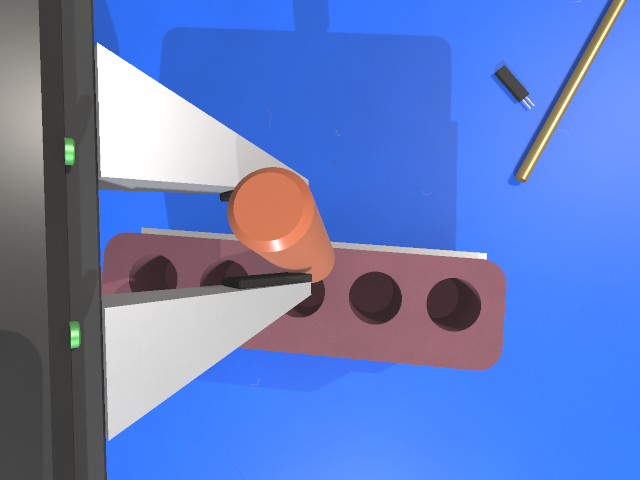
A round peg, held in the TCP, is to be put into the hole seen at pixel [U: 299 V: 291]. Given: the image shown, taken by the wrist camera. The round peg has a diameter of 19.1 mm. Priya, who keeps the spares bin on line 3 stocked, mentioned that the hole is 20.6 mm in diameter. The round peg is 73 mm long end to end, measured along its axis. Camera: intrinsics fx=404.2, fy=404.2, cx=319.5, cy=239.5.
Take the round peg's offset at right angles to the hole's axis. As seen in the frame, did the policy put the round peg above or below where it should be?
Above

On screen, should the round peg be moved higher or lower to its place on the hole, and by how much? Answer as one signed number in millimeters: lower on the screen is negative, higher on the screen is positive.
-13.0 mm

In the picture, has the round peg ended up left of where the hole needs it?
No

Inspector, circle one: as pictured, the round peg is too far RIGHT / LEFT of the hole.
Right

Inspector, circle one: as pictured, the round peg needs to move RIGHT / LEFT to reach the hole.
Left

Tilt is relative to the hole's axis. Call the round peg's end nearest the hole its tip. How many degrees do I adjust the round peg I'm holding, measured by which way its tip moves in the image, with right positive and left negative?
-2°

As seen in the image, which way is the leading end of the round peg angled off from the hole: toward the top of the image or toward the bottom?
bottom
